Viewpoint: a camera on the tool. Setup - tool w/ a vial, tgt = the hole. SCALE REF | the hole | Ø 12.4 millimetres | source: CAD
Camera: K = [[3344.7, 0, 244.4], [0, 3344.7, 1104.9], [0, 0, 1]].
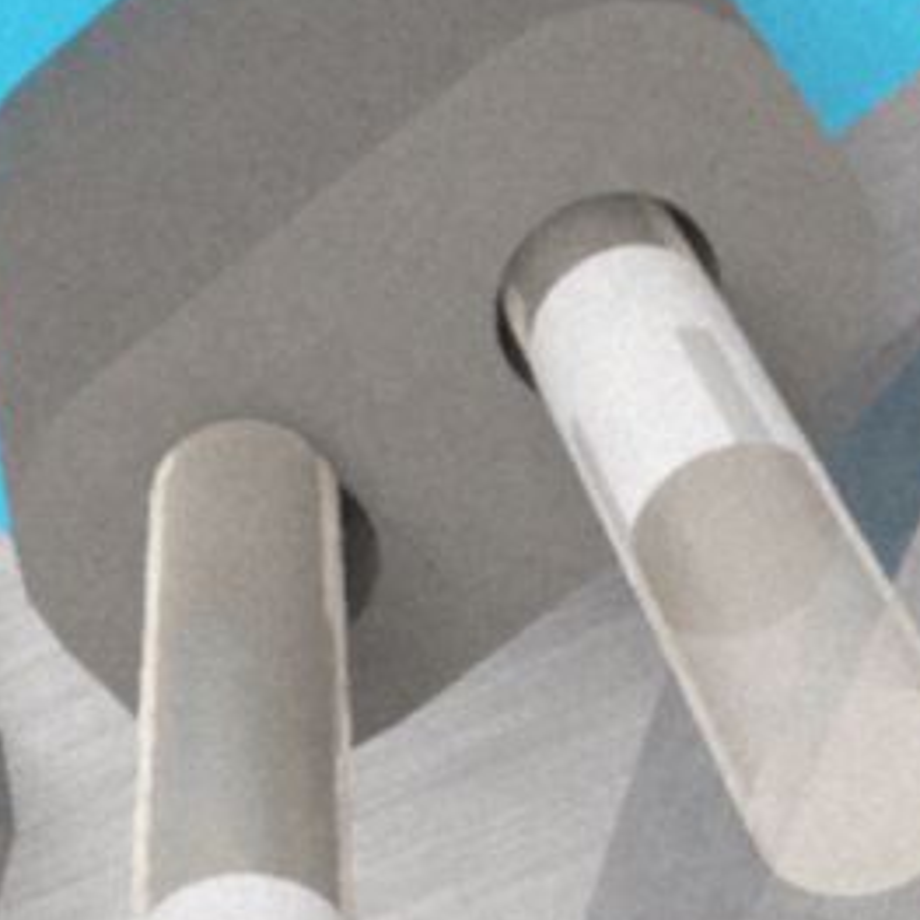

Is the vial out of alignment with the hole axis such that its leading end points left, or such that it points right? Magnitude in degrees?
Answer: right, 8 degrees
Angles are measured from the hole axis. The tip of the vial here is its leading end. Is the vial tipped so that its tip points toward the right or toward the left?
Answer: Its tip points toward the right.
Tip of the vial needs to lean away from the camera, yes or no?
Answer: No
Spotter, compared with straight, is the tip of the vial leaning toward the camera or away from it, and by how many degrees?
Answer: Away from the camera, 2°
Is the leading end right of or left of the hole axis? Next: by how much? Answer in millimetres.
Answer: 0 mm
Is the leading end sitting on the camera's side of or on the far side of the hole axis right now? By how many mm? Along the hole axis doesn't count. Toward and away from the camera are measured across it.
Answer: camera's side, 5 mm
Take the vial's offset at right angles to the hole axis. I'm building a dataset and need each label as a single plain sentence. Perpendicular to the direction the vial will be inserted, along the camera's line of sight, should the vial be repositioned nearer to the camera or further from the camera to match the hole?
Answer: It should be repositioned further from the camera.
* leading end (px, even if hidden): (244, 497)
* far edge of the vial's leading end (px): (265, 570)
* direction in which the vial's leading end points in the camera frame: [0.00, -0.61, 0.79]
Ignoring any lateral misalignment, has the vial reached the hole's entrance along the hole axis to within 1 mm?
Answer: yes
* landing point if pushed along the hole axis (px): (242, 490)
